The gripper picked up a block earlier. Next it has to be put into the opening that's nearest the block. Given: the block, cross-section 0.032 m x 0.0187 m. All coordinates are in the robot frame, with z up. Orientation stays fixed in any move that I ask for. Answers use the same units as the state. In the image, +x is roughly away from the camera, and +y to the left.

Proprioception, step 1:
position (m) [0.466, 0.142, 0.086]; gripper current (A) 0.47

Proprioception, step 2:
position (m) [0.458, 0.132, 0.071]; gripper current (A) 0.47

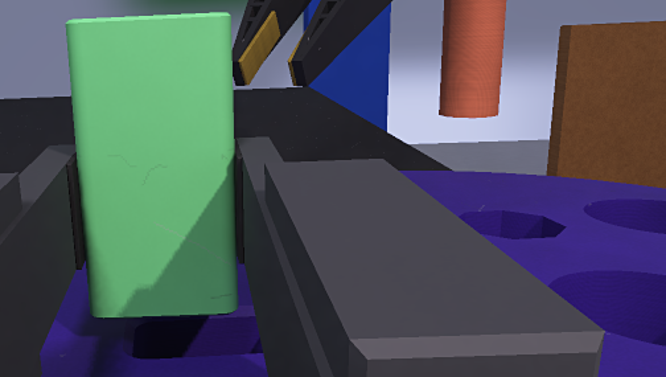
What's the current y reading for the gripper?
0.132 m

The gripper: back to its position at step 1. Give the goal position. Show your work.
Now at [0.458, 0.132, 0.071]
Move by [0.008, 0.010, 0.015]
x: 0.458 + 0.008 = 0.466
y: 0.132 + 0.010 = 0.142
z: 0.071 + 0.015 = 0.086
Final answer: [0.466, 0.142, 0.086]

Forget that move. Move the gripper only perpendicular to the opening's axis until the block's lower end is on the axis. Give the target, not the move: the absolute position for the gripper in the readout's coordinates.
[0.457, 0.123, 0.071]

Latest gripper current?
0.47 A
